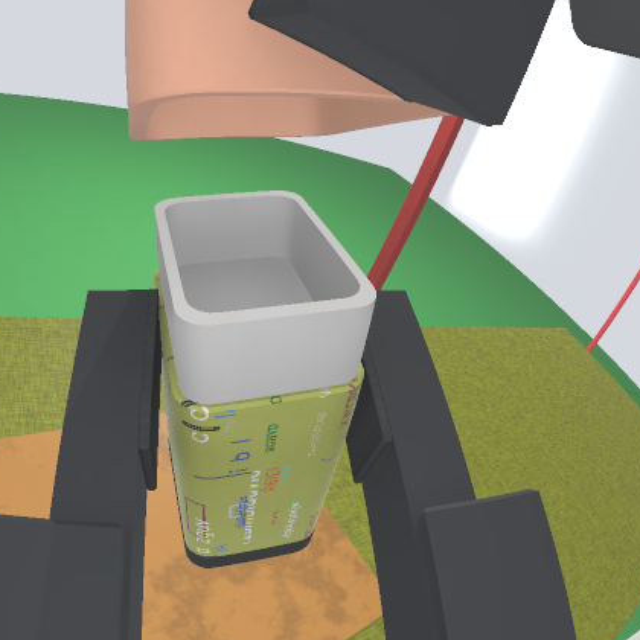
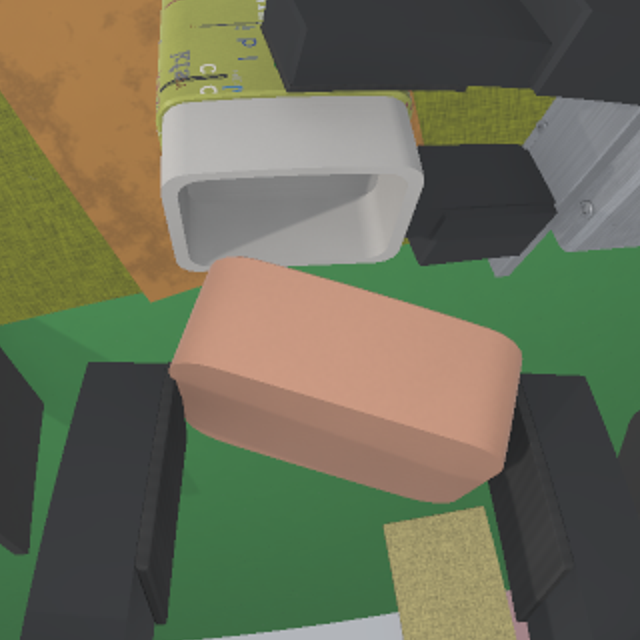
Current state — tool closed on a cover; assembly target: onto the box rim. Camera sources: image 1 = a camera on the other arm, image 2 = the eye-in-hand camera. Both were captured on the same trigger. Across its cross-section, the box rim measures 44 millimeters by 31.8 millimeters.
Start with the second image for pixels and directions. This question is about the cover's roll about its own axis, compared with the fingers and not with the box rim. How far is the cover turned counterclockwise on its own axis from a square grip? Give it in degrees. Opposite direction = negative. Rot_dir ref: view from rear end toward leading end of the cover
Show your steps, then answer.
Across its leading end, its midline runs from [214, 305] to [495, 388]
Square in the fingers, that would run from [214, 305] to [495, 388]
So it's rolled about 0°
Final answer: 0
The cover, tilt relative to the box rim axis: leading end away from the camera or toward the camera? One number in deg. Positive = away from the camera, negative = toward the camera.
5
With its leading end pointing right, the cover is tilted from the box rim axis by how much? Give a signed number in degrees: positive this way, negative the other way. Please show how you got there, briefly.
Leading end at [356, 345]
10 mm back along its center line: [340, 399]
If it were straight, that would be at [363, 402]
The difference has a component of 22.2 px left
At about 6.2 px/mm, that's 22.2 / 6.2 = 3.6 mm
Its rear end leans asin(3.6 / 10) = 21° that way, so its leading end points right
Final answer: 21
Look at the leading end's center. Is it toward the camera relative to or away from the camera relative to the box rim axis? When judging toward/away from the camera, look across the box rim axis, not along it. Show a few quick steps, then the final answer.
The second image: leading end at [356, 345], box rim at [291, 222]
The first image: leading end at [265, 122], box rim at [251, 241]
Let g be the gap along the axis, d the offset away from the second image's camera, and s the offset to the right in the second image
s ≈ 8.5 mm
In the second image it looks 21.2 mm out along the axis: 0.84 g + 0.55 d - 0.02 s = 21.2
In the first image it looks 1.4 mm across the axis (right is positive): -0.91 d + 0.4 s = 1.4
Solving: g = 24.0 mm, d = 2.2 mm
Final answer: Away
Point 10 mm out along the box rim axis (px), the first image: [253, 189]
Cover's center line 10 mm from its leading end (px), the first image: [261, 54]
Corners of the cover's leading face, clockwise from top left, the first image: [132, 94], [490, 110], [320, 137], [129, 142]
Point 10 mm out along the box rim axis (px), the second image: [296, 271]
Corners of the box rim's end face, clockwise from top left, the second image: [156, 177], [430, 166], [394, 262], [179, 273]
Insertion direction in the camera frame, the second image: [-0.07, -0.95, 0.30]
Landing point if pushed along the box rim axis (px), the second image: [339, 224]
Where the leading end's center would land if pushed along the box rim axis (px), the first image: [258, 267]
